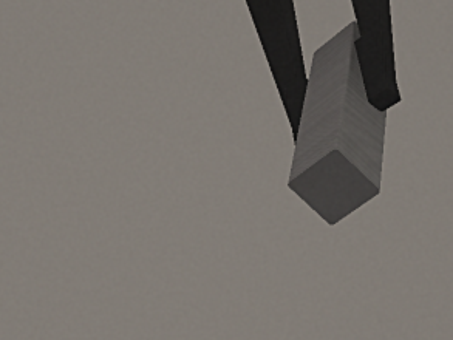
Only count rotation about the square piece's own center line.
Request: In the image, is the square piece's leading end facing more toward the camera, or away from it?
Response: toward
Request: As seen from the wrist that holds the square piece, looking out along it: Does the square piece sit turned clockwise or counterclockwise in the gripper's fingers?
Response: clockwise
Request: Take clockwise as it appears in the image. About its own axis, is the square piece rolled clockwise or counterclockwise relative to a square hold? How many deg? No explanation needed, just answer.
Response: 6° counterclockwise
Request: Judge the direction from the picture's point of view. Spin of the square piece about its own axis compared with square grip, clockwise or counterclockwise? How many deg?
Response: 6° counterclockwise
